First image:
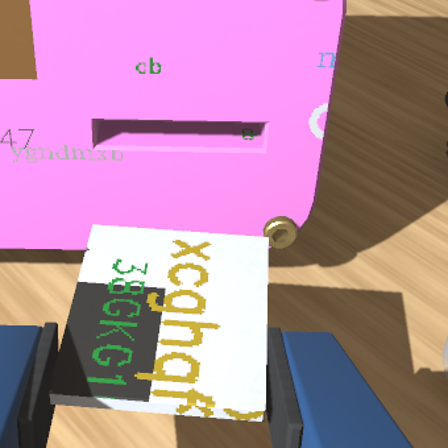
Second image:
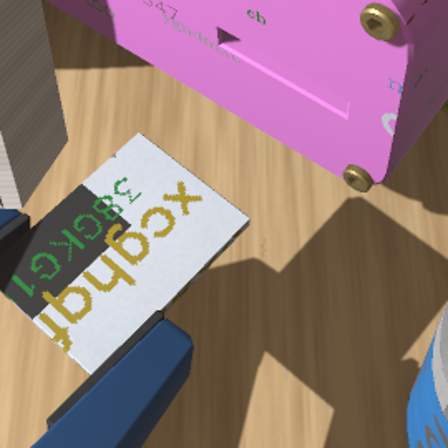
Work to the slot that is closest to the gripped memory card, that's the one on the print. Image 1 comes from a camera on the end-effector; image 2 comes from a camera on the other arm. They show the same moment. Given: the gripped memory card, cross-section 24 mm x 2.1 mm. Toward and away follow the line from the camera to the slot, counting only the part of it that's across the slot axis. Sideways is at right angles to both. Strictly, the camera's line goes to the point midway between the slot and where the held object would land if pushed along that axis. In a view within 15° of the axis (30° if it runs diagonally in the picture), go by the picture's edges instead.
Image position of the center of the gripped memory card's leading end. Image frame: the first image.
(180, 236)
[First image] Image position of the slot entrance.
(180, 136)
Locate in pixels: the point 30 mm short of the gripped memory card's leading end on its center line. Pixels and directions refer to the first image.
(157, 394)
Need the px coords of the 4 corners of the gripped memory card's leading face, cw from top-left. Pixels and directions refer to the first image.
(92, 223), (268, 236), (267, 248), (93, 236)
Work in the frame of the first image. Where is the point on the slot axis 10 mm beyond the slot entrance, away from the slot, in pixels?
(180, 170)
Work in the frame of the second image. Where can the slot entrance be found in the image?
(281, 72)
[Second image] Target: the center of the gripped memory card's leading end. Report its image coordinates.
(193, 176)
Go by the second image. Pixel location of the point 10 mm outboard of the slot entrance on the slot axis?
(245, 111)
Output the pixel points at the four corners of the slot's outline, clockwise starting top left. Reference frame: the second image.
(219, 29), (346, 101), (345, 116), (220, 45)
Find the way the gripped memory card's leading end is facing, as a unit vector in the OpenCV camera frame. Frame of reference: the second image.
[0.64, -0.63, 0.43]
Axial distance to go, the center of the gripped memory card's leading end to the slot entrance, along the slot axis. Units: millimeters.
24 mm
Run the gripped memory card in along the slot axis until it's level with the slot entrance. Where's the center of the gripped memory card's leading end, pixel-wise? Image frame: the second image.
(281, 78)
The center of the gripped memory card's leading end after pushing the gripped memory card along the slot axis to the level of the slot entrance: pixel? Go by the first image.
(180, 146)
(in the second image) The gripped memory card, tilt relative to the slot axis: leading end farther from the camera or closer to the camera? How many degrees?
Closer, 2°
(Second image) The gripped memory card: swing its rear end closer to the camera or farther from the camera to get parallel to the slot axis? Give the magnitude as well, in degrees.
Closer, 2°
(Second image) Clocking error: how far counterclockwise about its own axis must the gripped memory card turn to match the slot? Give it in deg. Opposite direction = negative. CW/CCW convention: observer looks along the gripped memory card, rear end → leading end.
0
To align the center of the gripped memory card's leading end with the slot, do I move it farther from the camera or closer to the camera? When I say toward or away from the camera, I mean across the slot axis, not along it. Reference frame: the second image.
Closer
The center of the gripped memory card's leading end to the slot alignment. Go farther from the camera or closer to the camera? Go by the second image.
Closer
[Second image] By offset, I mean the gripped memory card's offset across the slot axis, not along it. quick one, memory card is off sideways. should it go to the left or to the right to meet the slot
to the left
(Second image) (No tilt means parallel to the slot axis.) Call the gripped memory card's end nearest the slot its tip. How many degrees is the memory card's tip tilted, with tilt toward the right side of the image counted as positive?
4°
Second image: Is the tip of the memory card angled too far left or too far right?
Too far right
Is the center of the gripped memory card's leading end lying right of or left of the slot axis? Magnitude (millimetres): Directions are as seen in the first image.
0 mm
